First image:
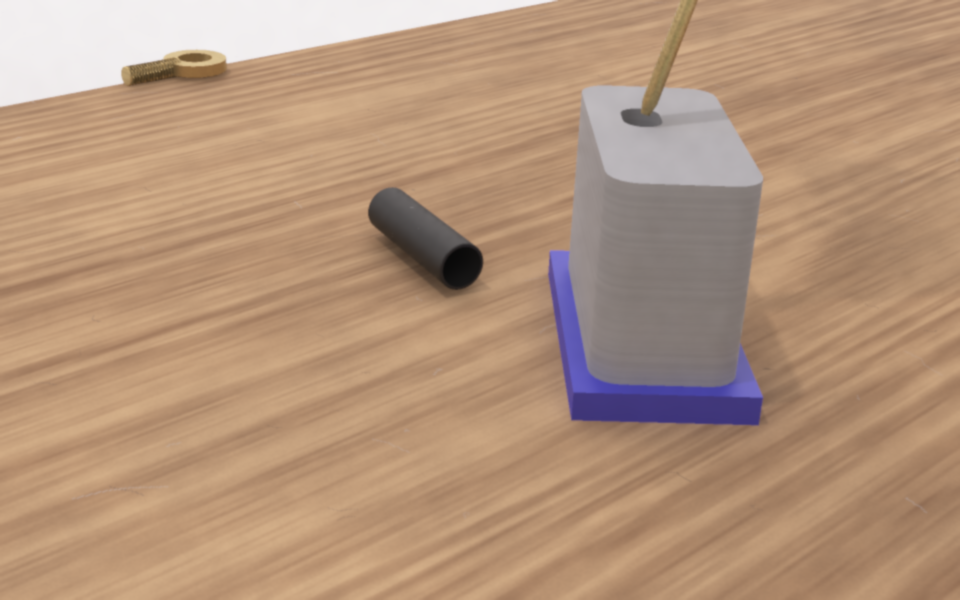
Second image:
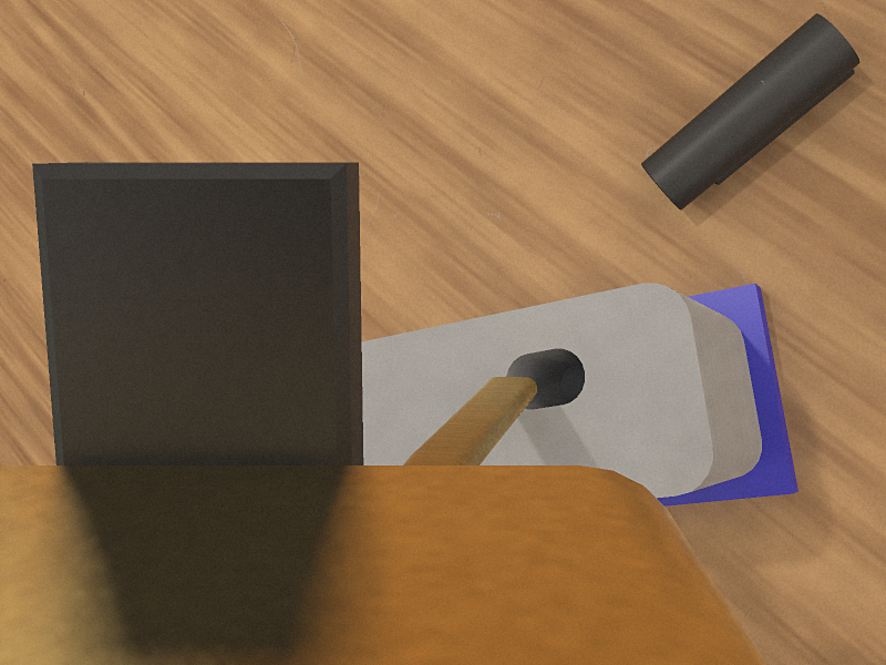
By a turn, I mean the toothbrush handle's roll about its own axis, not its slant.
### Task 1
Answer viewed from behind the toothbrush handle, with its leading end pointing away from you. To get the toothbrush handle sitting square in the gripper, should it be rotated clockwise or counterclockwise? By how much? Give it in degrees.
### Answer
3° clockwise
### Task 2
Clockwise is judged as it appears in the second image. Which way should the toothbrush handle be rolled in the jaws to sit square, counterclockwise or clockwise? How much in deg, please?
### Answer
3° clockwise
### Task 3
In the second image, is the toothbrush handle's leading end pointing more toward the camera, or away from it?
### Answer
away
